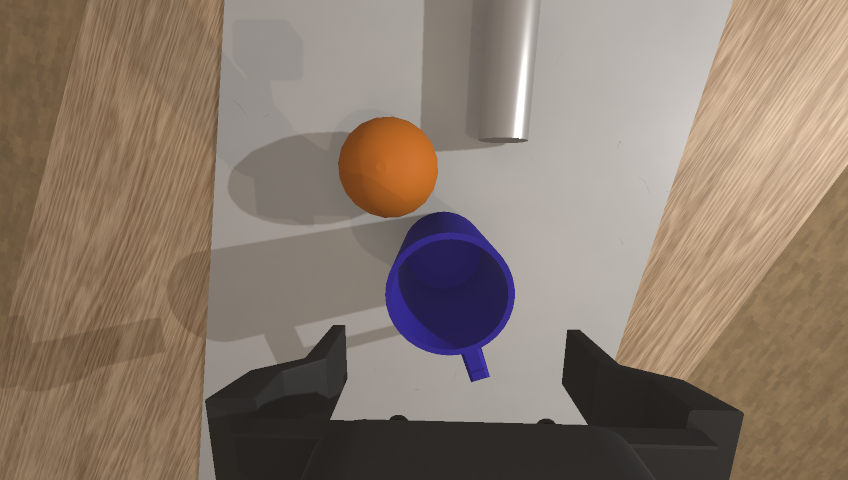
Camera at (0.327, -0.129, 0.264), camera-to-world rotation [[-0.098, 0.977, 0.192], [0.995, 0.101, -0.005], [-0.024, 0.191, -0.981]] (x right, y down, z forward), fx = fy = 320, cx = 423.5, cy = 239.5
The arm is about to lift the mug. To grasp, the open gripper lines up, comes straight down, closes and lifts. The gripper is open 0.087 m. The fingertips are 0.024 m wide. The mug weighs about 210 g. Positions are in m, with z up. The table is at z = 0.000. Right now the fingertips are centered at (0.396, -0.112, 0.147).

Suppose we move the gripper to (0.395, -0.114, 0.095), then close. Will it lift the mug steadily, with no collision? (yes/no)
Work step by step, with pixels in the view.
Open fingertips: (368, 301) and (524, 304)
Their height above the table: 0.095 m
Way in: clear.
The fingers overlap it by 0.008 m from their tips.
Width at the pads: 0.067 m
Once gripped, the pads press on it head-on.
Weight: about 210 g
Center of mass: (448, 275), 0.002 m horizontally from the middle of where it's gripped
The pads can hold that.
Answer: yes
